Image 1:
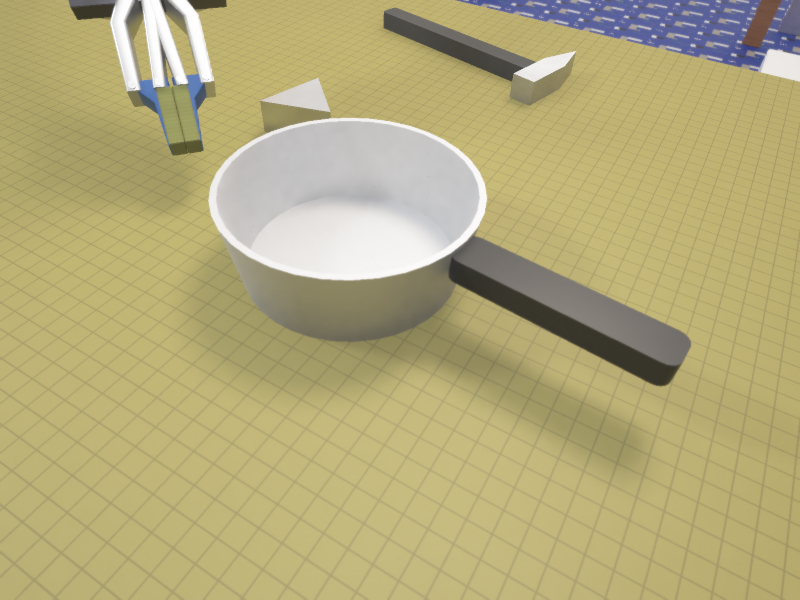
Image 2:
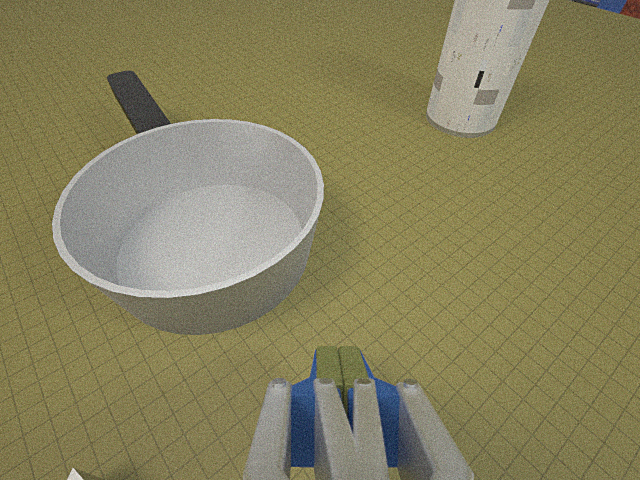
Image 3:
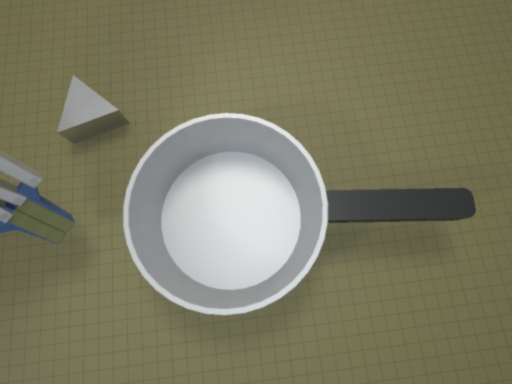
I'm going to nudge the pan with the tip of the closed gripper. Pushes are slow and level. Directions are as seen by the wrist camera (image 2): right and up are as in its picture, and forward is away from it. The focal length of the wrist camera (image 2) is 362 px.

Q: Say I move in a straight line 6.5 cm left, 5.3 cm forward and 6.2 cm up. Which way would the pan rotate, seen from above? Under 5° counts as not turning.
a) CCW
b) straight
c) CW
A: b

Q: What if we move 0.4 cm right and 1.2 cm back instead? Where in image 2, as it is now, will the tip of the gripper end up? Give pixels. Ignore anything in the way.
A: (348, 387)

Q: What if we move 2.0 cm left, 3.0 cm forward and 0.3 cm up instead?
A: (296, 347)

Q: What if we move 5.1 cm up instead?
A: (337, 256)

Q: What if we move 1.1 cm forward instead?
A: (336, 367)

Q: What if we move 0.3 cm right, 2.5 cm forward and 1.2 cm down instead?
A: (341, 380)

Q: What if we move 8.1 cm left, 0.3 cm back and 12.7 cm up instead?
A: (144, 74)
